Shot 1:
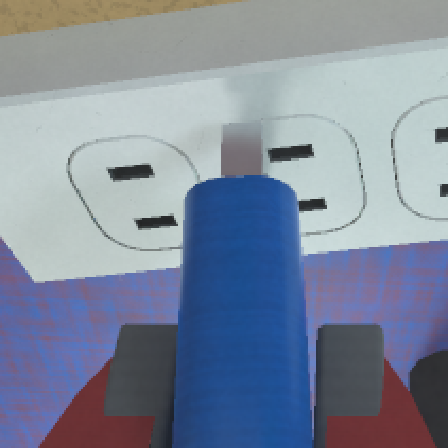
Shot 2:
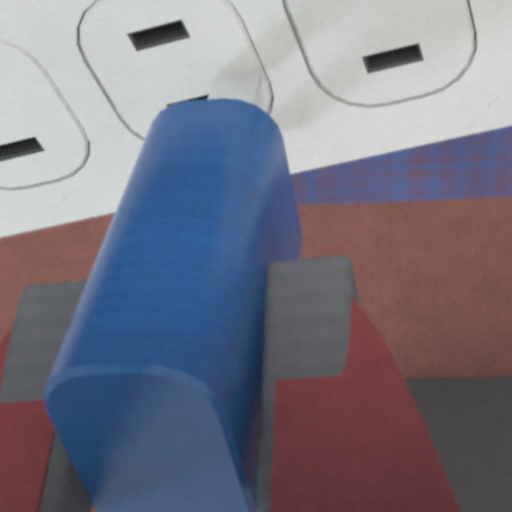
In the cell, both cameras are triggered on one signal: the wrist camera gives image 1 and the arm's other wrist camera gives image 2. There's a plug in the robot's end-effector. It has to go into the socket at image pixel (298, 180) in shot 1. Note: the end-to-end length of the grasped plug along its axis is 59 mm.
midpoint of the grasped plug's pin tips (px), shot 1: x=246, y=150
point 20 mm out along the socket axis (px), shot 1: x=293, y=265
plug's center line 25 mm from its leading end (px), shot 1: x=247, y=275
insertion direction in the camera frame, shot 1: [0.00, -0.77, 0.64]
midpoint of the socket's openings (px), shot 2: x=177, y=72
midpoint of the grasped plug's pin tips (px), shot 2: x=248, y=115
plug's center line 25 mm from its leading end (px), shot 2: x=217, y=231
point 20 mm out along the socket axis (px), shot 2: x=161, y=175
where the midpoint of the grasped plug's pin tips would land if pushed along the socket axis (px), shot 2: x=249, y=109
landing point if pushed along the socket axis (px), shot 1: x=246, y=145
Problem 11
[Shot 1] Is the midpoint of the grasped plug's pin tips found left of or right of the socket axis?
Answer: left
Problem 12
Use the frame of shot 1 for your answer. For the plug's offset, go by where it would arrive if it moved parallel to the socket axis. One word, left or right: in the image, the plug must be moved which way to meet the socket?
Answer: right
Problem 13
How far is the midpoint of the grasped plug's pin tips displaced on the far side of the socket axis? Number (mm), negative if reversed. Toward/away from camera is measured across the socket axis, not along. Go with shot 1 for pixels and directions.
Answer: -7
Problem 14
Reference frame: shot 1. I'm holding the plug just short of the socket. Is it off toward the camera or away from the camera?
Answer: It's off toward the camera.
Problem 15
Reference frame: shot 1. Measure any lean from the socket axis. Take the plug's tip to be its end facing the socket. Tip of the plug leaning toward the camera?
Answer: Yes
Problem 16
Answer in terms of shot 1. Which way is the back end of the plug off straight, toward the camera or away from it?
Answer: Away from the camera, by 7°.
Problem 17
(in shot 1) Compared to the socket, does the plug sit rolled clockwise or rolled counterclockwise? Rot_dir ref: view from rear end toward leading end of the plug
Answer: clockwise
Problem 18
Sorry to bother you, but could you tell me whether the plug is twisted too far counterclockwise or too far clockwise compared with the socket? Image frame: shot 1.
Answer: Clockwise
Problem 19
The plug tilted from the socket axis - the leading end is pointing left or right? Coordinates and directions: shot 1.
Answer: left
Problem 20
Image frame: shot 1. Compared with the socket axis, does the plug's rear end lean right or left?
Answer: right
